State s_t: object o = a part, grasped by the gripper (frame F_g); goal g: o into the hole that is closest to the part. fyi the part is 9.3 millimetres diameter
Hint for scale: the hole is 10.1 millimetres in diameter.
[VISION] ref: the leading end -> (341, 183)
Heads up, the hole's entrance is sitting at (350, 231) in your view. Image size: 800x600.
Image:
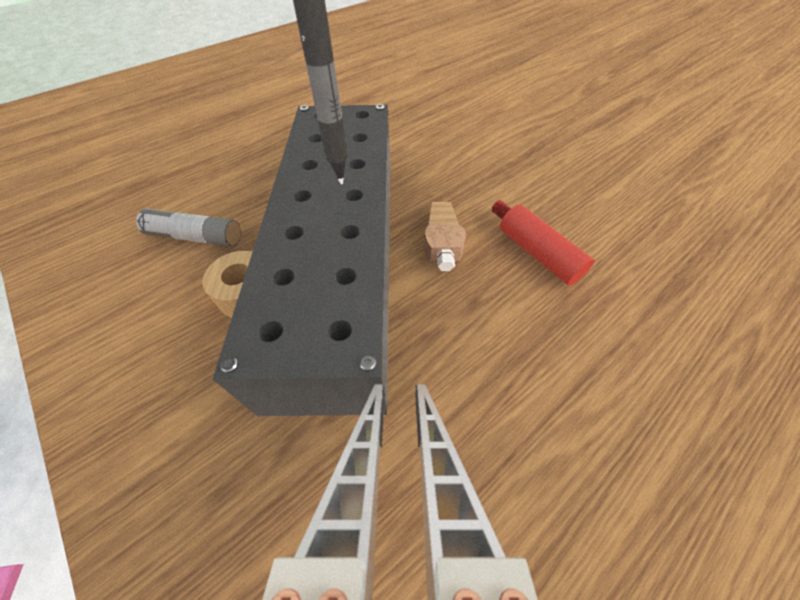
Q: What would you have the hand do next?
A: It's lined up and straight, so push it straight in.
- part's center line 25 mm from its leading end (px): (331, 128)
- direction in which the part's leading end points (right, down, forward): [0.01, 0.57, 0.82]
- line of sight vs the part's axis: 54°
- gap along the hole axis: 29.4 mm
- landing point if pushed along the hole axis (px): (350, 231)
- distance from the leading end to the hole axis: 0.0 mm
